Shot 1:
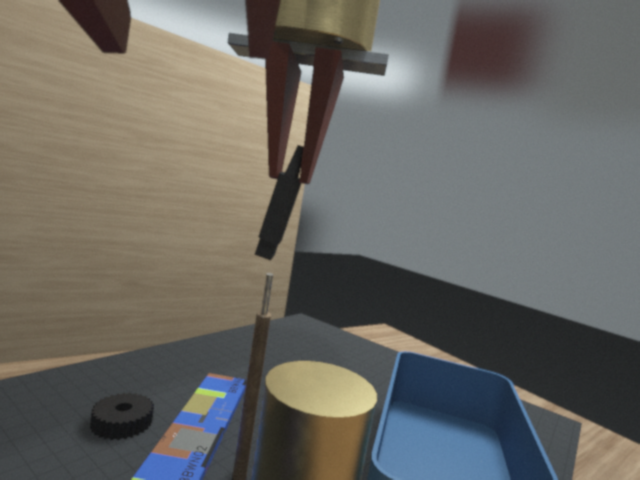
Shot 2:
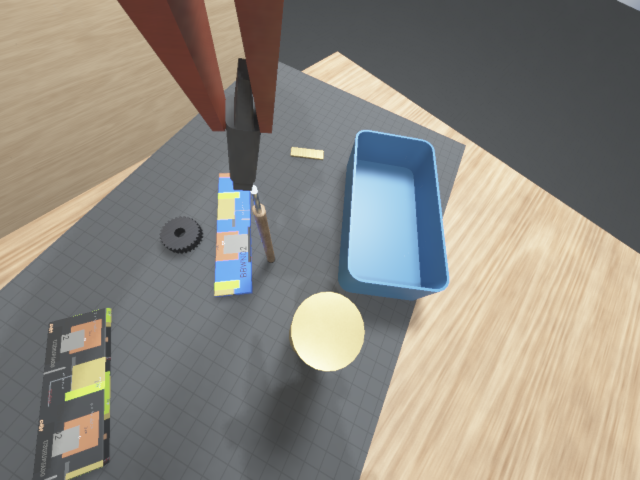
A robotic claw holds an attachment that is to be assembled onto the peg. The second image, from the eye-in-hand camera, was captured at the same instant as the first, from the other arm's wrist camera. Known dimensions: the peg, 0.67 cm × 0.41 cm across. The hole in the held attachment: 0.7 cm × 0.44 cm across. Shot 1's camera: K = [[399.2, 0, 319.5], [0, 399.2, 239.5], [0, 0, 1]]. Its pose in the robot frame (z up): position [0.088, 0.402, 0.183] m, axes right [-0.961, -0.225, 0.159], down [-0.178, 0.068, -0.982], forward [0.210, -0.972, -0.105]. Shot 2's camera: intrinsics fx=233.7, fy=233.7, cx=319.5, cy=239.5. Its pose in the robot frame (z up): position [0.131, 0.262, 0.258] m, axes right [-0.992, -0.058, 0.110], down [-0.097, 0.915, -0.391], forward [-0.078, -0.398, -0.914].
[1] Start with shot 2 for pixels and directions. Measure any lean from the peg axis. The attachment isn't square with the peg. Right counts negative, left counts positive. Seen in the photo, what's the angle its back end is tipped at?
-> -9.3°

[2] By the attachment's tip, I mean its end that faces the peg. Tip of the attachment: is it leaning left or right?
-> Left.

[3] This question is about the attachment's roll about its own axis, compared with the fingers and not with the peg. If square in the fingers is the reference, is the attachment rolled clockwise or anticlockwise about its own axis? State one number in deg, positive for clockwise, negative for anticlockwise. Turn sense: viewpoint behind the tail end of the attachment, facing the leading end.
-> -2.4

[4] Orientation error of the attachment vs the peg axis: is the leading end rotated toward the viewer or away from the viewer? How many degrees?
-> away, 8.8 degrees

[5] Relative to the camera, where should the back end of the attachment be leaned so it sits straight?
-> Away from the camera

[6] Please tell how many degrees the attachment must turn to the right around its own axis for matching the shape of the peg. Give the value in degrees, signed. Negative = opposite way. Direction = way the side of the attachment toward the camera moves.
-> 11.9

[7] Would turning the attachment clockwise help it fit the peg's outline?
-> No.
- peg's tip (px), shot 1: (269, 274)
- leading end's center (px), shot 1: (264, 255)
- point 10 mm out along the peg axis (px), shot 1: (272, 257)
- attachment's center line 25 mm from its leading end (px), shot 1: (278, 215)
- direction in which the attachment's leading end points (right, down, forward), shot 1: [-0.34, 0.91, 0.22]
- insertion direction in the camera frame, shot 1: [-0.16, 0.98, 0.11]
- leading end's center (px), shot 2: (242, 180)
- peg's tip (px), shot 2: (253, 189)
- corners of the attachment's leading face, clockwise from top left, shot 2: (232, 169), (251, 171), (252, 191), (232, 190)
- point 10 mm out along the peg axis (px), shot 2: (251, 179)
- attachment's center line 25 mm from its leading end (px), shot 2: (243, 153)
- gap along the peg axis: 11.1 mm
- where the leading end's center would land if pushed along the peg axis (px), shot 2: (246, 192)
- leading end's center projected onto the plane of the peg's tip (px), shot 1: (262, 273)

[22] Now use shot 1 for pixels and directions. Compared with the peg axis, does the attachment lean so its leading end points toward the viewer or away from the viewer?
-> away

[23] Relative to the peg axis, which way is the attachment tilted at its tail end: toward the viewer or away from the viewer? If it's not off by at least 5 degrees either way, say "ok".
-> toward
